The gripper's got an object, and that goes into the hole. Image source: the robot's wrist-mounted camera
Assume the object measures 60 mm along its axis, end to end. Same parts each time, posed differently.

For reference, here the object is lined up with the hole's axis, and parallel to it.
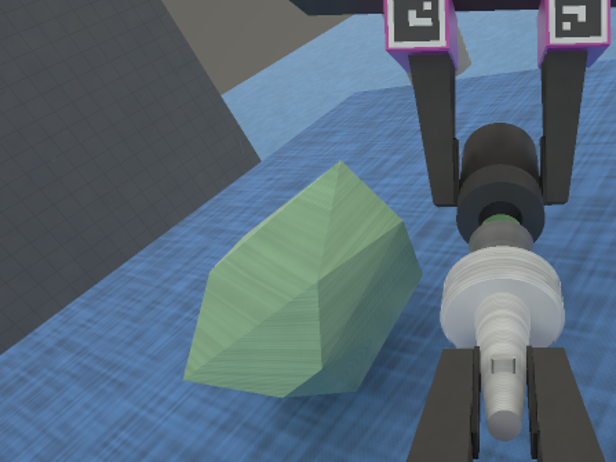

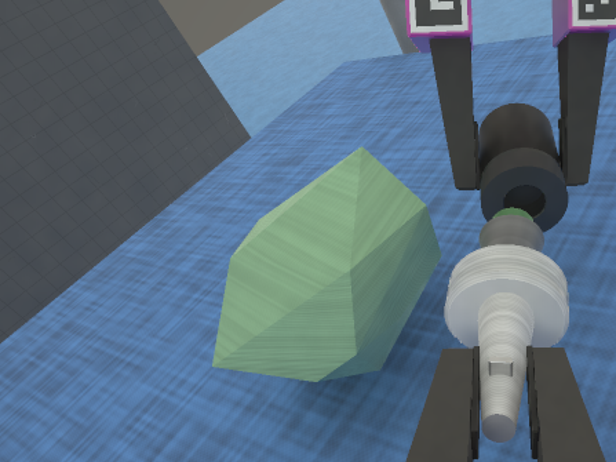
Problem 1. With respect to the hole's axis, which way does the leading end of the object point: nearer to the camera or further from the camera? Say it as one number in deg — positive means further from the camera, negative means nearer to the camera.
1
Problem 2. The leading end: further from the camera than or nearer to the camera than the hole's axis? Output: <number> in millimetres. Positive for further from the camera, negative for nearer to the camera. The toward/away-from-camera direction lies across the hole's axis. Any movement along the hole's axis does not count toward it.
-1
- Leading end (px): (512, 224)
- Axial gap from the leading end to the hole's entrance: 10 mm

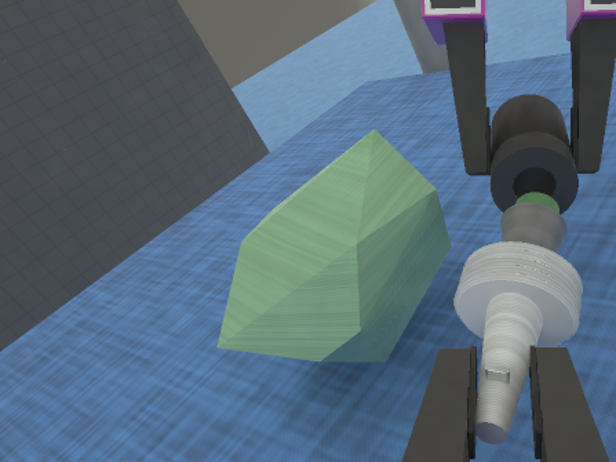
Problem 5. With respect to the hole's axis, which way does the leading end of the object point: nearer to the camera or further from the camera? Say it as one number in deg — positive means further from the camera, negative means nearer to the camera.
-10
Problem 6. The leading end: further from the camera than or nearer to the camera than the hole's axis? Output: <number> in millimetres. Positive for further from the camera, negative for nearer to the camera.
-2
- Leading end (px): (537, 208)
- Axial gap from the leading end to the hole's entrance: 13 mm

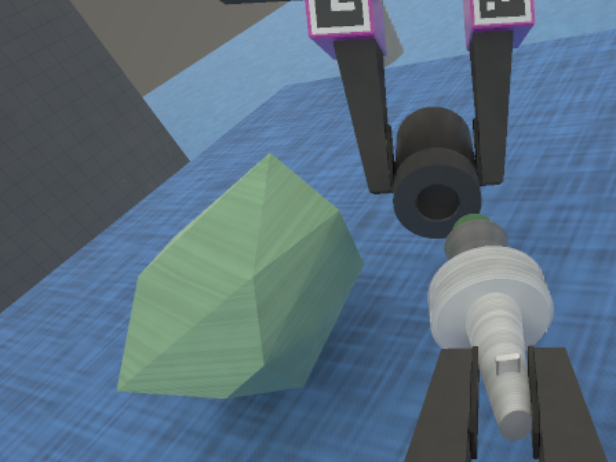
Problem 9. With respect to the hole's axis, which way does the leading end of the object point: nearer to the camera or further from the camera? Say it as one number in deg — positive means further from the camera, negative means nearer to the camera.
0
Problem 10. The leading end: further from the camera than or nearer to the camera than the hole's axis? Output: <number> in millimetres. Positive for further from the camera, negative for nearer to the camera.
3
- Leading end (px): (473, 230)
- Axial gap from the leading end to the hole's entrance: 10 mm
